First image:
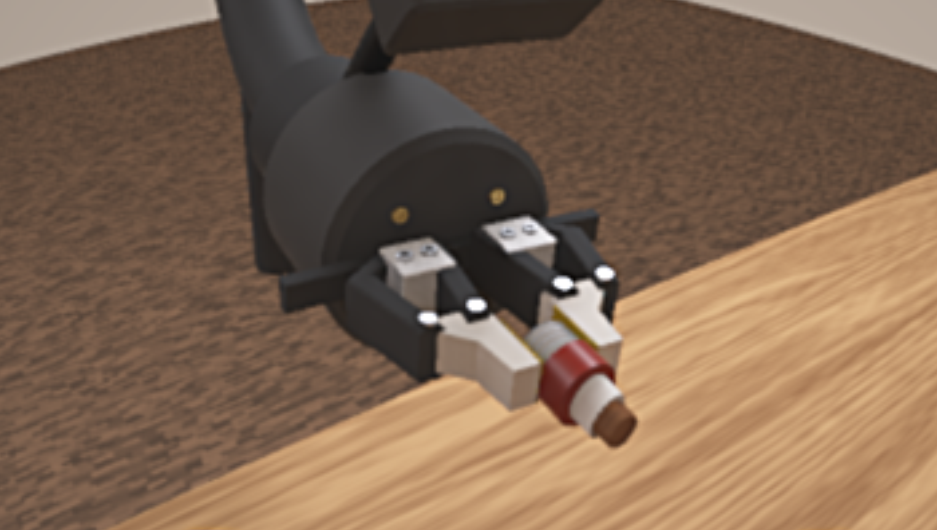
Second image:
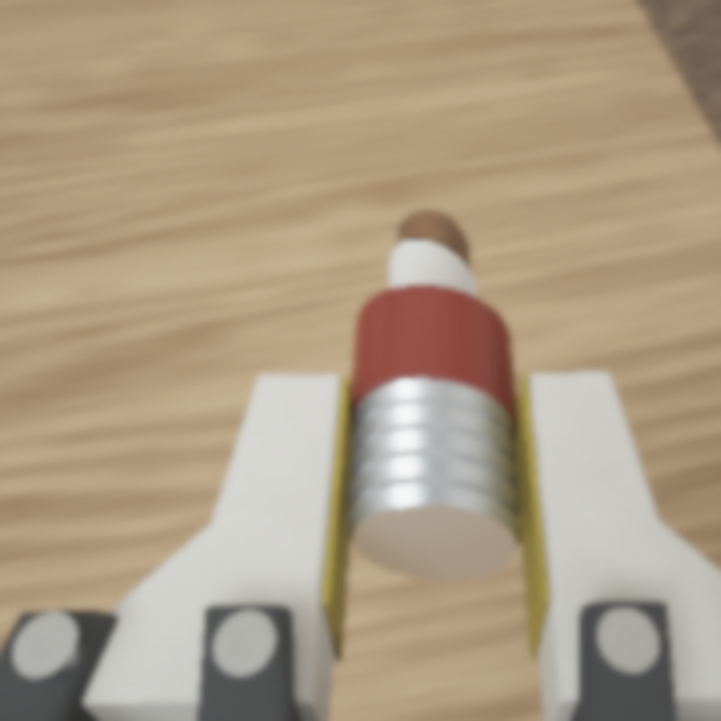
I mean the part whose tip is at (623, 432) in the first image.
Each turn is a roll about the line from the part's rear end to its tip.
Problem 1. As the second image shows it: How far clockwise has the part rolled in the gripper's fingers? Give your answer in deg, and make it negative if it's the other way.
-30
